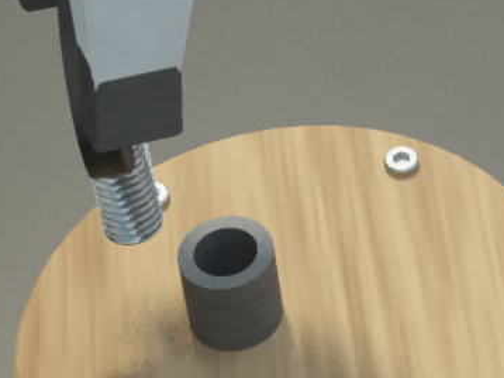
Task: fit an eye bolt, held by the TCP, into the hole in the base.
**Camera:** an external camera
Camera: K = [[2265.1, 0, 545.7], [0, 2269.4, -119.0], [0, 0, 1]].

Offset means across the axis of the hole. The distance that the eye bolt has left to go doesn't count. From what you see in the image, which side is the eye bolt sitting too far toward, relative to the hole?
The left
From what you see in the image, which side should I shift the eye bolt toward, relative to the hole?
The right
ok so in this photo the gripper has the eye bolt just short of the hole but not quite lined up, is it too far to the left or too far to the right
too far to the left
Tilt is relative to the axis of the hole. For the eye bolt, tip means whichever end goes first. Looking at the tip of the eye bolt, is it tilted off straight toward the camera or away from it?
Toward
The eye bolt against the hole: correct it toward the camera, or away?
away
